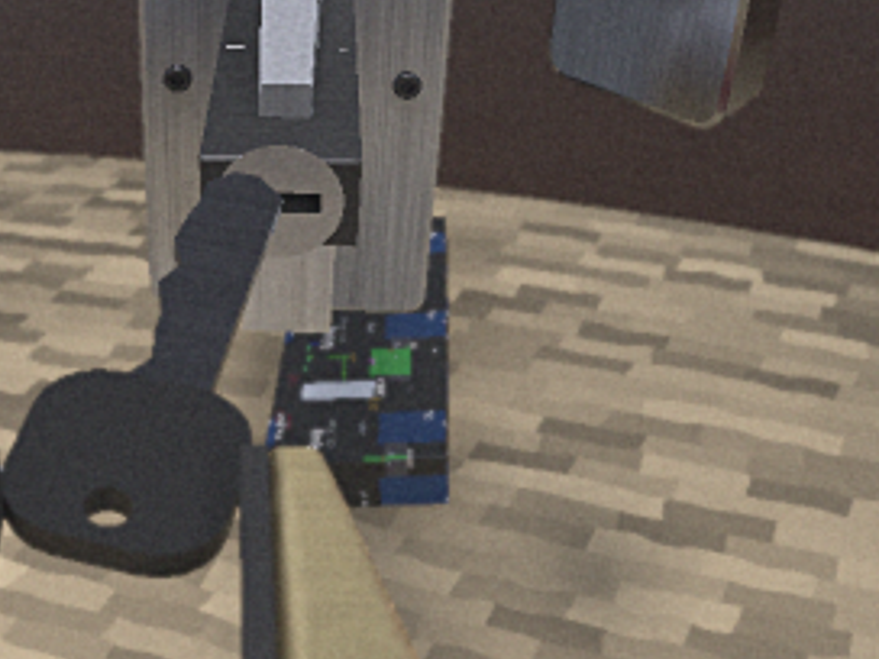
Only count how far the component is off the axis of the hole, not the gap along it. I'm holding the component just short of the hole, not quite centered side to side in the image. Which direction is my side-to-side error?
Leftward.

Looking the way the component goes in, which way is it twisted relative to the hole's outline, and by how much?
Clockwise, 6°

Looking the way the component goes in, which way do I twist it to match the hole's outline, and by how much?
Counterclockwise, 6°

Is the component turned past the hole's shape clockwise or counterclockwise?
clockwise

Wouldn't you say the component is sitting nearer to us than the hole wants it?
Yes

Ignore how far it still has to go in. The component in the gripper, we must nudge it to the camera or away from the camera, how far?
Away from the camera, 8 mm.

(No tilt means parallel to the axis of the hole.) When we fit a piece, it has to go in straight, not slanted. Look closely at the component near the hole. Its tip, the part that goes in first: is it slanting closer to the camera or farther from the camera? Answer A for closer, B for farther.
A

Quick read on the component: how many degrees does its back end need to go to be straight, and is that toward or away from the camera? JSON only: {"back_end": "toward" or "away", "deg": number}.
{"back_end": "toward", "deg": 7}

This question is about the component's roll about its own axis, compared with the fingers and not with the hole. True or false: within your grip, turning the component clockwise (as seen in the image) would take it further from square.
True

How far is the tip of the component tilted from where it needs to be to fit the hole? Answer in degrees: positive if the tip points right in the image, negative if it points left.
+10°

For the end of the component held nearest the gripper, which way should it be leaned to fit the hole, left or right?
right

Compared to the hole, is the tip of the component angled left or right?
Right.
